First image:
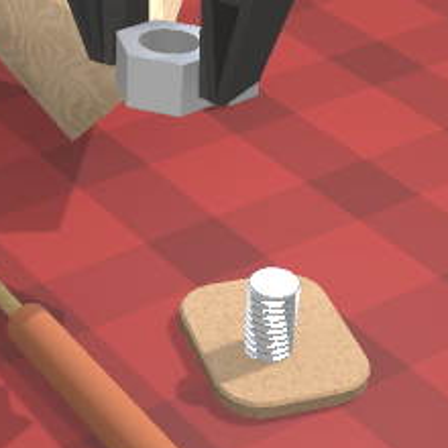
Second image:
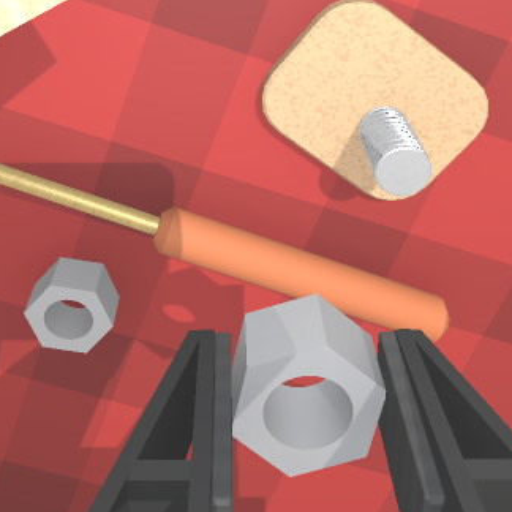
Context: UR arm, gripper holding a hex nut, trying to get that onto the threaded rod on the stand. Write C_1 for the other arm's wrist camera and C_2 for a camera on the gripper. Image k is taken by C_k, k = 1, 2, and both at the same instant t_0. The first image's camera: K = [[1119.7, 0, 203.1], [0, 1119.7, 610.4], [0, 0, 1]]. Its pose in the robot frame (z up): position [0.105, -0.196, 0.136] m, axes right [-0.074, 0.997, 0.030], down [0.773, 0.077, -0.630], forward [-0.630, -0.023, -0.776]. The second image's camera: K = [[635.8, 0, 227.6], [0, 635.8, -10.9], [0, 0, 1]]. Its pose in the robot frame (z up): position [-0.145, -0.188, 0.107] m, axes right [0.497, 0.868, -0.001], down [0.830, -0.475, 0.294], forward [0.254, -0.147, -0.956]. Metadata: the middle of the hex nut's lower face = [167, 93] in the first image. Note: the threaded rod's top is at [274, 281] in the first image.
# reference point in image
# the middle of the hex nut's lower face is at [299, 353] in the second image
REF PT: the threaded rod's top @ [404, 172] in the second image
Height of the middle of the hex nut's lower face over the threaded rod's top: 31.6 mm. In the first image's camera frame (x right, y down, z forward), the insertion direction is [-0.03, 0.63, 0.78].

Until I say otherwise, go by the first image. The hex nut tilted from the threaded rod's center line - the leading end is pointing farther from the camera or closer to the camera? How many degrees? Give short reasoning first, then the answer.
Leading end at [167, 93]
10 mm back along its center line: [170, 31]
If it were straight, that would be at [167, 32]
The difference has a component of 1.4 px farther from the camera
At about 2.78 px/mm, that's 1.4 / 2.78 = 0.5 mm
Its tail end leans asin(0.5 / 10) = 3° that way, so its leading end points closer to the camera
=> 3° closer
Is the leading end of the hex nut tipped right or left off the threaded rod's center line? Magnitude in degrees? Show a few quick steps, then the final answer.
Leading end at [167, 93]
10 mm back along its center line: [170, 31]
If it were straight, that would be at [167, 32]
The difference has a component of 2.2 px right
At about 6.14 px/mm, that's 2.2 / 6.14 = 0.4 mm
Its tail end leans asin(0.4 / 10) = 2° that way, so its leading end points left
=> 2° left
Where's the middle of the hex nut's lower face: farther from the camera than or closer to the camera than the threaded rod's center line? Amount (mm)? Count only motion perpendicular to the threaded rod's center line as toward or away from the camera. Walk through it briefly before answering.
The first image: leading end at [167, 93], threaded rod at [274, 281]
The second image: leading end at [299, 353], threaded rod at [404, 172]
Let g be the gap along the axis, d the offset away from the first image's camera, and s the offset to the right in the first image
s ≈ -20.7 mm
In the first image it looks 29.1 mm out along the axis: 0.83 g + 0.56 d + 0.03 s = 29.1
In the second image it looks 15.1 mm out along the axis: 0.59 g - 0.8 d - 0.09 s = 15.1
Solving: g = 31.4 mm, d = 6.6 mm
=> 6.6 mm farther
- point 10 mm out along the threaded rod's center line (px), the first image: [278, 234]
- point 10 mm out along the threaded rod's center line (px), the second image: [420, 209]
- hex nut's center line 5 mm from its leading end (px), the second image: [304, 387]
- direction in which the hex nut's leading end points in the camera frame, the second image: [0.00, -0.23, 0.97]
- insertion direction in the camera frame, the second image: [0.00, -0.29, 0.96]
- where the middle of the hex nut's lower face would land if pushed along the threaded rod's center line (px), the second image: [280, 200]
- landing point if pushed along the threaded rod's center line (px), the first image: [166, 256]
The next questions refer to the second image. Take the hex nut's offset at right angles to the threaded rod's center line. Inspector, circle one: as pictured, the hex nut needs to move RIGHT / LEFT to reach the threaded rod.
Right
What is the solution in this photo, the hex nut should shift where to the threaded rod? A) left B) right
B
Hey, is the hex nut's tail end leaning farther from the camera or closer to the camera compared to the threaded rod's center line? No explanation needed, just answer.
closer
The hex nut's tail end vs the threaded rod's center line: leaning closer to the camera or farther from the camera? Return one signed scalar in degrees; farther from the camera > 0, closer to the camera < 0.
-3
